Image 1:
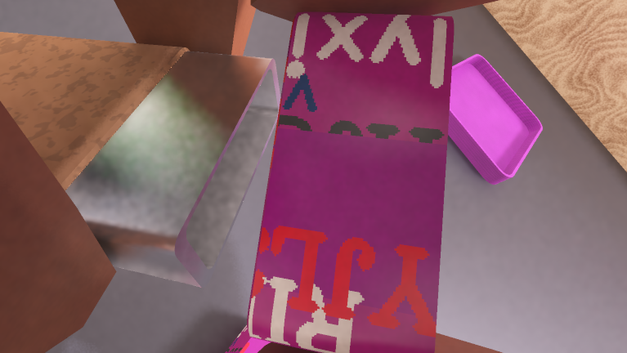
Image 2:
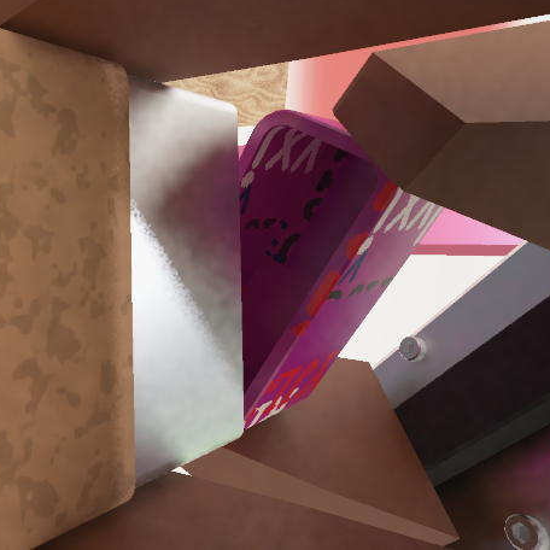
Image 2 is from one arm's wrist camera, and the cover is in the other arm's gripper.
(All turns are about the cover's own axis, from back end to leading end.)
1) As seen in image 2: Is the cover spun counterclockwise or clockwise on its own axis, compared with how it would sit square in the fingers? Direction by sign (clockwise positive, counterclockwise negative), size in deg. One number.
-10
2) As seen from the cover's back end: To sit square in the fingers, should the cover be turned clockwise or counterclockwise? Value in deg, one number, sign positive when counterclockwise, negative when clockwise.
+10
